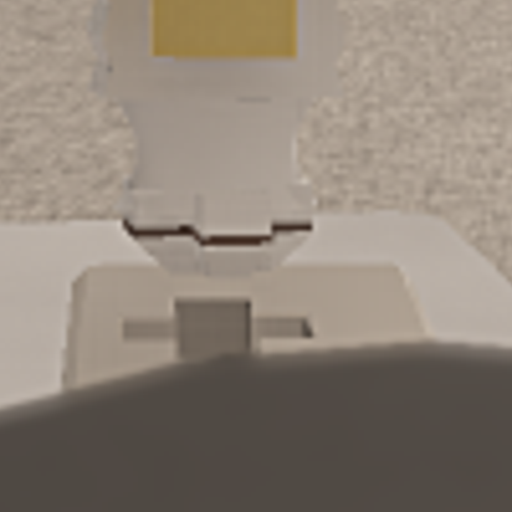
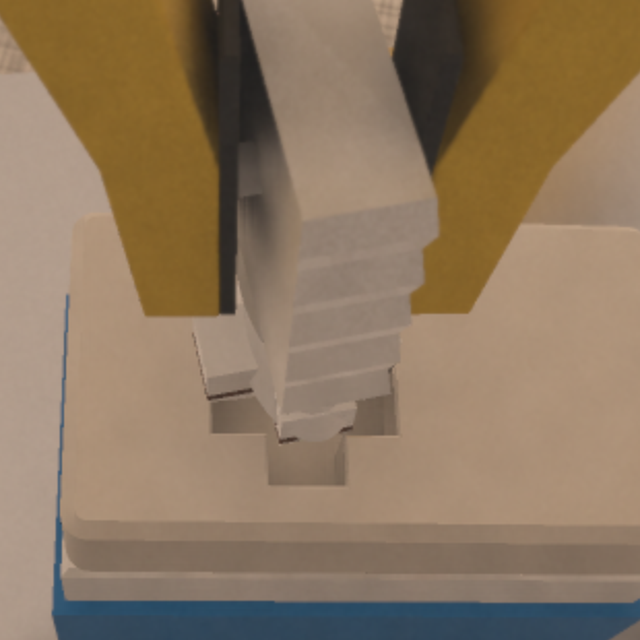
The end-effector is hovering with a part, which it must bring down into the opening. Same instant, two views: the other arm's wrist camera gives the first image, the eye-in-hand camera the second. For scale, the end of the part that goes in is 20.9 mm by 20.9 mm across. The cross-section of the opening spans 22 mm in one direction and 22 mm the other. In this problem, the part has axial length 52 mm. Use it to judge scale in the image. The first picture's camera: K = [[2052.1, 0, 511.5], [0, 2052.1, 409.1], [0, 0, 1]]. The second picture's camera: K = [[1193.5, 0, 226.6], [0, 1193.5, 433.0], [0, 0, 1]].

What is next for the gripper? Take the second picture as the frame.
Swing the part's rear end 4 deg to the right, pivoting on its leading end. Roll it 11 deg clockwise, as seen from its rear end. Move the part 2.4 mm to the right. Then slide it straight in.

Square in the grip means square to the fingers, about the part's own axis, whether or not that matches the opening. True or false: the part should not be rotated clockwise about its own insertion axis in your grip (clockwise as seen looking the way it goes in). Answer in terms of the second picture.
False

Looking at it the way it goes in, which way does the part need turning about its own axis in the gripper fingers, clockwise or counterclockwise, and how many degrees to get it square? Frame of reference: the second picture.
11° clockwise
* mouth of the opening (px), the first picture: x=214, y=326
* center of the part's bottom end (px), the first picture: x=217, y=268
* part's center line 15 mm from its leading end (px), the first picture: x=216, y=142
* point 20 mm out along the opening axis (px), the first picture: x=213, y=161
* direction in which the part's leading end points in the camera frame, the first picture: [-0.03, 0.96, 0.28]
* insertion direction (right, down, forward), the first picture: [-0.04, 0.94, 0.34]
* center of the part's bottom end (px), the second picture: x=291, y=370
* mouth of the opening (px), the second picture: x=304, y=398
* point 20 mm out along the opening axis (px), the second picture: x=329, y=317
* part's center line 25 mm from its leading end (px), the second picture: x=305, y=254
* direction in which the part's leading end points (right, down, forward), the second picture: [0.00, 0.39, 0.92]
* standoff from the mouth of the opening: 6.5 mm
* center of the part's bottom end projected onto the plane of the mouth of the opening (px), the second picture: x=284, y=394
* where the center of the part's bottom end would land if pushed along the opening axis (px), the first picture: x=218, y=320

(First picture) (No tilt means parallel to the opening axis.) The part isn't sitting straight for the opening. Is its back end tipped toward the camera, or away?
Away
